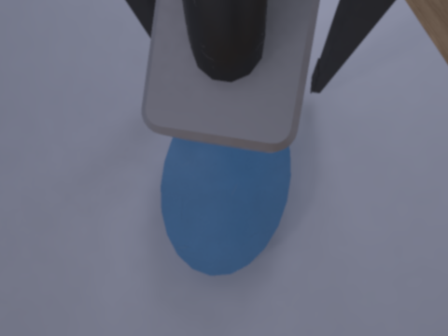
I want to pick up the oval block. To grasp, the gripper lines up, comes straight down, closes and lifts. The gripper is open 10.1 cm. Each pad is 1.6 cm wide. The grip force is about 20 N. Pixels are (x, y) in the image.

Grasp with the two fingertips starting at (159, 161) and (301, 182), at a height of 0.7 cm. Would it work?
Yes.
